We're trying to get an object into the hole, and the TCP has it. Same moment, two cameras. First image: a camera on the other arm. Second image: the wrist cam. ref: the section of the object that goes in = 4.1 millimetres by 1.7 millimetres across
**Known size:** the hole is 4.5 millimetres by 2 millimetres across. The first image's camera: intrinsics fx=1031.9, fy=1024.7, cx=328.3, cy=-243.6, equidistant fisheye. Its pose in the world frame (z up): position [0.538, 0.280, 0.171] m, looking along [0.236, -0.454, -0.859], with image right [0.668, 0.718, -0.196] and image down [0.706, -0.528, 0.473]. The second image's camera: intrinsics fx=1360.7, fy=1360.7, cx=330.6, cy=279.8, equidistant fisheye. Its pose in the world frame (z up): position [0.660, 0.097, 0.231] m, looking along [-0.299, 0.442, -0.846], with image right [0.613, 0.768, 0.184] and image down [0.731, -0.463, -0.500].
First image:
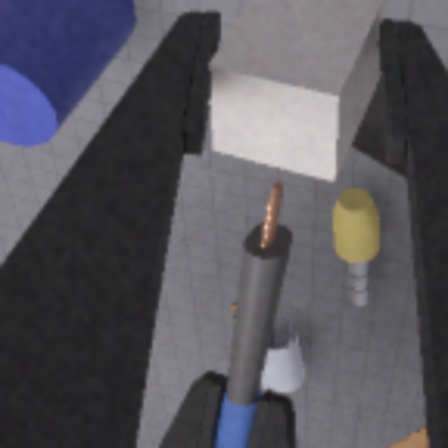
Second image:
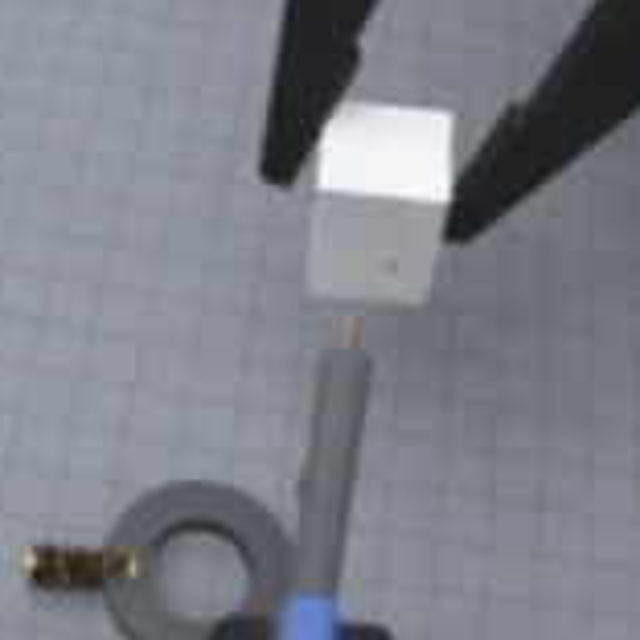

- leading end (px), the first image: (277, 184)
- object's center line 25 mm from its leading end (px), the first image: (258, 302)
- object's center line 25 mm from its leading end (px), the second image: (332, 455)
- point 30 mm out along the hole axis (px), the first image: (322, 225)

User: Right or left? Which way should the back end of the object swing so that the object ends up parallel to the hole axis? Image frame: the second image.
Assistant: right

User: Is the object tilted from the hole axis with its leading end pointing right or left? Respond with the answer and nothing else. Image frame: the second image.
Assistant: right
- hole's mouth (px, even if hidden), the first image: (326, 96)
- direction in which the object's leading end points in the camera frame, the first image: [0.15, -0.97, -0.20]
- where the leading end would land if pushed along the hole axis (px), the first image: (277, 120)

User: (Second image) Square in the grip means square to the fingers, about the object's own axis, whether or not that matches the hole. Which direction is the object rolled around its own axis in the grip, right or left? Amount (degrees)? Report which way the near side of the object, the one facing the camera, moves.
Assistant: Can't tell exactly from this view: somewhere between 6° left and 30° right. A closer look or another angle would help.
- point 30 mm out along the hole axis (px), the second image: (378, 455)
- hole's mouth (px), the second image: (388, 268)
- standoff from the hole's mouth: 14 mm
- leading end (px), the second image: (352, 315)

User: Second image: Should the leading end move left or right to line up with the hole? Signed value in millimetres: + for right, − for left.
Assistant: 5
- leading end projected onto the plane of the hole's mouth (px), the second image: (358, 232)

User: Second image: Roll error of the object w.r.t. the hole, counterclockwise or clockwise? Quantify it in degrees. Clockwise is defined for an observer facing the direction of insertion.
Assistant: Unclear from this view: somewhere between 12° clockwise and 24° counterclockwise. A closer look or another angle would help.

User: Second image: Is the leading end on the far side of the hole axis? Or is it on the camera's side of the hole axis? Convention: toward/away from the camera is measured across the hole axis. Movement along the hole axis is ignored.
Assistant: camera's side

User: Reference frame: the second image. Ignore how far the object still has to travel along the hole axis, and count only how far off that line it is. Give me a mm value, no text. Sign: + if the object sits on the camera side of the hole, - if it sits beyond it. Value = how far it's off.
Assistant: 8

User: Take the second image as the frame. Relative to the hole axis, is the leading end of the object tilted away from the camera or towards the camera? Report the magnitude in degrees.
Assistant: 14° away

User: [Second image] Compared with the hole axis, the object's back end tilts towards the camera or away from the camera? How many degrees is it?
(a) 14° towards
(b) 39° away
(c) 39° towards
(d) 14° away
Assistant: a

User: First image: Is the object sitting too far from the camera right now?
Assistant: No

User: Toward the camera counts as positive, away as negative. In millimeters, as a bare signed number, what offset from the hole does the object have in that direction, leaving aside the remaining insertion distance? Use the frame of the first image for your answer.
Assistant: 5
